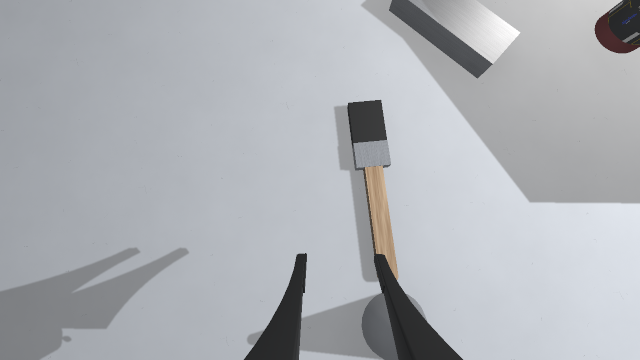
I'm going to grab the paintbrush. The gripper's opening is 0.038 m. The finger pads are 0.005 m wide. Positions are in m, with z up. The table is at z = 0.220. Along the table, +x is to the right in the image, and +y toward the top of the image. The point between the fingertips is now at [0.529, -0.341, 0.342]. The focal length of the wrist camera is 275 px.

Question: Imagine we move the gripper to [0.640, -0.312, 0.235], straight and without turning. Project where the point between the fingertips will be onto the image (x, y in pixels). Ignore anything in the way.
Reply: [446, 215]

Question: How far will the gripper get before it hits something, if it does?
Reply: All the way

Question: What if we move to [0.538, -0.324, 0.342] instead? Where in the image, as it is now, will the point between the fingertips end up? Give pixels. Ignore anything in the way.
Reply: [356, 226]

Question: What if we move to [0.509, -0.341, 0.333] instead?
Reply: [306, 255]
